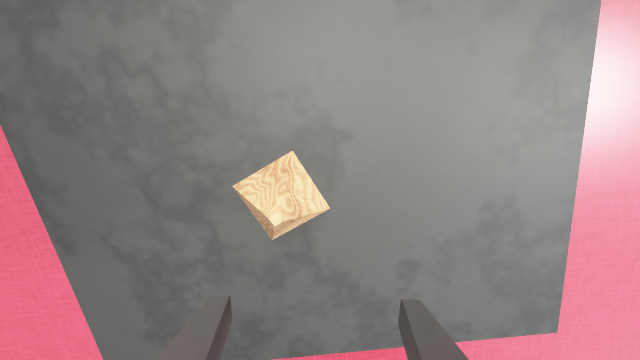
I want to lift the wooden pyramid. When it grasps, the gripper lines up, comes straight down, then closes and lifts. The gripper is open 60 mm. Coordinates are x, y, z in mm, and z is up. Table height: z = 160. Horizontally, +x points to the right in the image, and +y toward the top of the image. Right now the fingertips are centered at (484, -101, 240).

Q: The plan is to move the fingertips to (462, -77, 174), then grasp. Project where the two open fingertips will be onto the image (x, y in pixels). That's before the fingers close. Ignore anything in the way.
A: (214, 181) and (332, 183)

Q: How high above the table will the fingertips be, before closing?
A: 14 mm

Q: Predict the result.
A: It slips out of the fingers as they lift.

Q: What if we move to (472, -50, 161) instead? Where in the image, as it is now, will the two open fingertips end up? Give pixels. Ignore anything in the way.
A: (235, 121) and (352, 124)

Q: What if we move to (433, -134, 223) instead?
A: (129, 343) and (268, 346)

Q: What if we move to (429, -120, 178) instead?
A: (159, 257) and (271, 259)
